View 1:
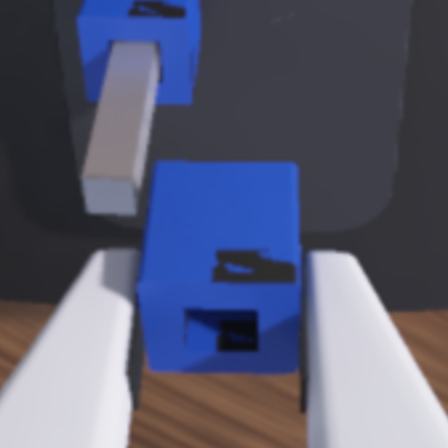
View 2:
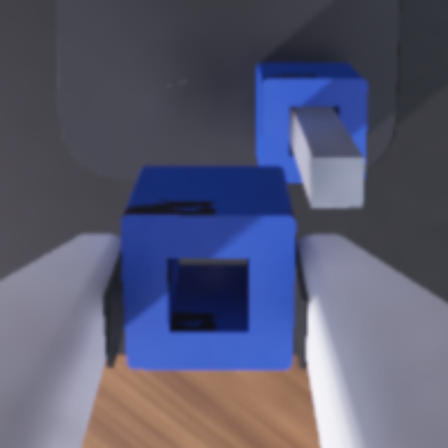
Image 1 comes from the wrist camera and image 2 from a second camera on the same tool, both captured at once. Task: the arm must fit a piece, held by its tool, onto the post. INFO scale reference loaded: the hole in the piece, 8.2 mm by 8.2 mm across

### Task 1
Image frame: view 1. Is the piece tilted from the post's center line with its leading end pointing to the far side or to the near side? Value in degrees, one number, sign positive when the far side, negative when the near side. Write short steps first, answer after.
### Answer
Leading end at x=226, y=210
10 mm back along its center line: x=223, y=269
If it were straight, that would be at x=222, y=269
The difference has a component of 0.1 px to the near side
At about 5.4 px/mm, that's 0.1 / 5.4 = 0.0 mm
Its tail end leans asin(0.0 / 10) = 0° that way
Answer: 0
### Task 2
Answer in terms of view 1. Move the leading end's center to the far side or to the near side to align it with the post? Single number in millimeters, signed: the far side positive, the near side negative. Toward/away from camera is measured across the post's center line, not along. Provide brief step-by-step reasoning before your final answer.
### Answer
View 1: leading end at x=226, y=210, post at x=109, y=196
View 2: leading end at x=212, y=232, post at x=338, y=182
Let g be the gap along the axis, d the offset away from view 1's camera, and s the offset to the right in view 1
s ≈ 15.1 mm
In view 1 it looks -1.1 mm out along the axis: 0.72 g + 0.69 d - 0.05 s = -1.1
In view 2 it looks -0.8 mm out along the axis: 0.3 g - 0.79 d - 0.53 s = -0.8
Solving: g = 6.1 mm, d = -6.8 mm
Answer: 6.8
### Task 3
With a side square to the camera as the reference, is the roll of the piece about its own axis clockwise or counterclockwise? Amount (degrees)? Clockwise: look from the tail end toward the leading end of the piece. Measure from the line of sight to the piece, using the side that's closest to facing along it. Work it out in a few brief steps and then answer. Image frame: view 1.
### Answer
Across its leading end, its midline runs from x=157, y=208 to x=295, y=210
Square to the camera, that would run from x=157, y=205 to x=295, y=212
So it's rolled about 3° counterclockwise
Answer: Counterclockwise, 3°
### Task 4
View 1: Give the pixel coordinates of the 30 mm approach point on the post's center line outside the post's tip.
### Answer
x=75, y=378
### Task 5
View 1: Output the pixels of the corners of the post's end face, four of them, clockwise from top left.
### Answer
x=81, y=177, x=131, y=180, x=136, y=214, x=87, y=212
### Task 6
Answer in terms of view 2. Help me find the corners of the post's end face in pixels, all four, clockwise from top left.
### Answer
x=312, y=157, x=364, y=157, x=362, y=207, x=311, y=207
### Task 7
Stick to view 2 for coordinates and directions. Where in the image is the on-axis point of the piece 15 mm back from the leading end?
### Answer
x=209, y=279
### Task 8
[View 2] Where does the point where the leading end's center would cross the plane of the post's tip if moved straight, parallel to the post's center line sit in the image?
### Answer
x=213, y=217
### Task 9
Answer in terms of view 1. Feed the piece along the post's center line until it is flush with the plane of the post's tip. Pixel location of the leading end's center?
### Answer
x=228, y=176
